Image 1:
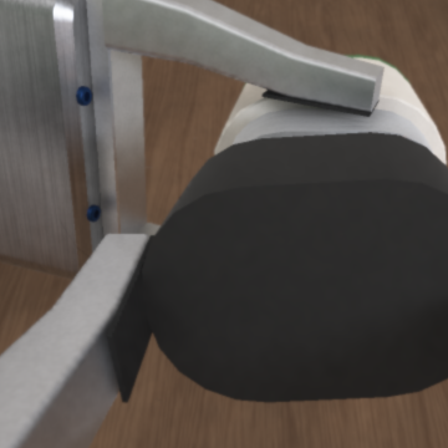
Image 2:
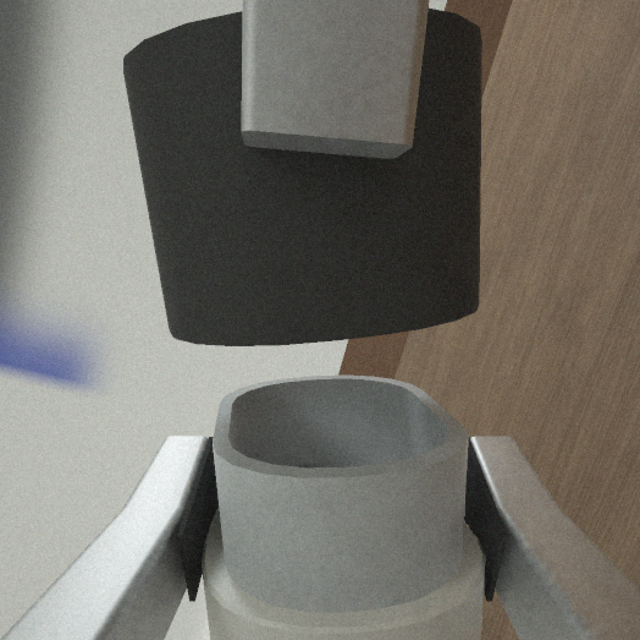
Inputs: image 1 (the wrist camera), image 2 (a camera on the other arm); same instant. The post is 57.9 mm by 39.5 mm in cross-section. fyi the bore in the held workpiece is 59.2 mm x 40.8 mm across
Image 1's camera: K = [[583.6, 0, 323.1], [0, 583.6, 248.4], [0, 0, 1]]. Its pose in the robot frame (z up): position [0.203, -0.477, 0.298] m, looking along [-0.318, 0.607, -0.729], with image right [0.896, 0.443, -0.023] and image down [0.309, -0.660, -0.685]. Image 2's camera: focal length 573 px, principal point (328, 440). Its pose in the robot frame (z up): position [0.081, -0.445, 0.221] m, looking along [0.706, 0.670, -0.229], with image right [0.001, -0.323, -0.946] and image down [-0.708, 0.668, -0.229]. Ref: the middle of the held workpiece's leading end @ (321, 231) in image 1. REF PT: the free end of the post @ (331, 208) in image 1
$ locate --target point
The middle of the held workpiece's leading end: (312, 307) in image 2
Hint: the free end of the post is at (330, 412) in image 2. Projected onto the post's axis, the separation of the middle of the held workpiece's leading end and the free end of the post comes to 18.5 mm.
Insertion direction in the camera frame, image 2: [0.03, 0.94, 0.33]
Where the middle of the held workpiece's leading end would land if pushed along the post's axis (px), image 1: (321, 198)

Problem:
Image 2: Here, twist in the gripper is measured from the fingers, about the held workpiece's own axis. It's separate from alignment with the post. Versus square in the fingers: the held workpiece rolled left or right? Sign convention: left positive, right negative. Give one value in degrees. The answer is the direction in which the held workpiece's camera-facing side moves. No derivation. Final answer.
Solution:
-5
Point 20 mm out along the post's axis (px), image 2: (327, 295)
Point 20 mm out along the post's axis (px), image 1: (333, 245)
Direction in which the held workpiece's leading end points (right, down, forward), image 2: [0.08, 0.93, 0.35]

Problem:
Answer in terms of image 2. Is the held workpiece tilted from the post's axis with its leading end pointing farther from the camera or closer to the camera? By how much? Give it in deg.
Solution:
Farther, 1 degree

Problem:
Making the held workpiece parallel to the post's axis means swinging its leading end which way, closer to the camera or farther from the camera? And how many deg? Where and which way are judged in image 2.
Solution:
Closer, 1 degree

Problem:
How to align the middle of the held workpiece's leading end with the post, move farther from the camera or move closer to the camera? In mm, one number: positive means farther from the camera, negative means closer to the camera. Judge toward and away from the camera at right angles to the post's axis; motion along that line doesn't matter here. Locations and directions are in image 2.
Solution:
2.8

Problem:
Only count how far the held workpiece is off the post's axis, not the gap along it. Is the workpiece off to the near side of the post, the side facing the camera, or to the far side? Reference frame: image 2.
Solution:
near

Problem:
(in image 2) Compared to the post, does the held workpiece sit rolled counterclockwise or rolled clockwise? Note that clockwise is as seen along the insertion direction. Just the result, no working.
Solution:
Counterclockwise

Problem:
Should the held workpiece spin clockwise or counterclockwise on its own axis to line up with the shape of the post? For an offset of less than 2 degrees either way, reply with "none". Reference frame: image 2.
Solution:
Clockwise

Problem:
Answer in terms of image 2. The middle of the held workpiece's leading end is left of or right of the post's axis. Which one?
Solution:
Left

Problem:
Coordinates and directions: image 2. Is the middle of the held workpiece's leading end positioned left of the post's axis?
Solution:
Yes
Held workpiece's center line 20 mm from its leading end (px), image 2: (300, 169)
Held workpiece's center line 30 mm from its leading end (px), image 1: (320, 299)
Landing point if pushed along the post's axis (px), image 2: (316, 417)

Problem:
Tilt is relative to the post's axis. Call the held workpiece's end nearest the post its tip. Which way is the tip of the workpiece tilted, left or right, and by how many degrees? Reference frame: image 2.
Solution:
Right, 3 degrees

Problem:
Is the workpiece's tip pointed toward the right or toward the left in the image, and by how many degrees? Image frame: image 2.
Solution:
Toward the right, 3°

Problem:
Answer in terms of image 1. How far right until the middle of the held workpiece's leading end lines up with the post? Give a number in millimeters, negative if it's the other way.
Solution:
2.4
